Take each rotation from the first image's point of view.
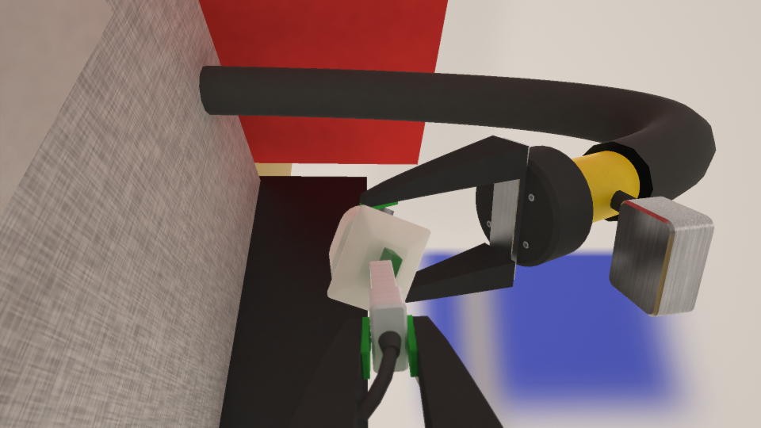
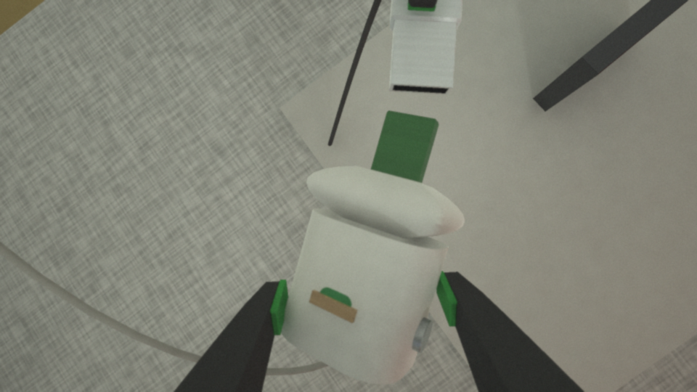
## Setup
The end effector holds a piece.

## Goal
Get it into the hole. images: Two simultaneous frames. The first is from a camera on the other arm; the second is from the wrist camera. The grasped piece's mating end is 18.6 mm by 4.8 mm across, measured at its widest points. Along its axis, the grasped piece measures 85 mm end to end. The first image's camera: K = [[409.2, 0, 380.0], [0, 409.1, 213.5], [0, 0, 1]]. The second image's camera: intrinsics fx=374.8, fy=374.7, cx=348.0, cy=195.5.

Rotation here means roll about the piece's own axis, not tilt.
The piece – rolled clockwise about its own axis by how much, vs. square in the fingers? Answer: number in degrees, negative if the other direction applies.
27
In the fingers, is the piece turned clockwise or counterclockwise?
Clockwise
